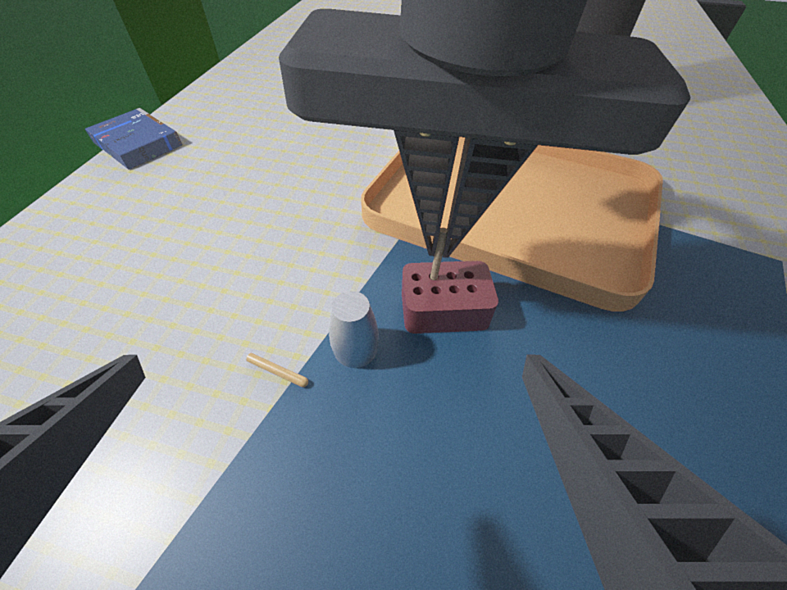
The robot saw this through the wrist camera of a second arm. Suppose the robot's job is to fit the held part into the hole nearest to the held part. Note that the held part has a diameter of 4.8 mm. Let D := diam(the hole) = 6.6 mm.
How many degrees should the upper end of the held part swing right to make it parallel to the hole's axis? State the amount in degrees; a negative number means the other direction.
-2
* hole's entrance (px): (434, 276)
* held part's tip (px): (433, 277)
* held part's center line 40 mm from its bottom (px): (443, 232)
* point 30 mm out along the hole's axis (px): (438, 243)
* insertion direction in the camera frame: [-0.01, 0.62, 0.79]
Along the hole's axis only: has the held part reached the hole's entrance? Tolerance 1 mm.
yes
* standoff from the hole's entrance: 0.2 mm
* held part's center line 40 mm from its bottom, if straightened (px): (440, 231)
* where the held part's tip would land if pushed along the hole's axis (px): (433, 277)
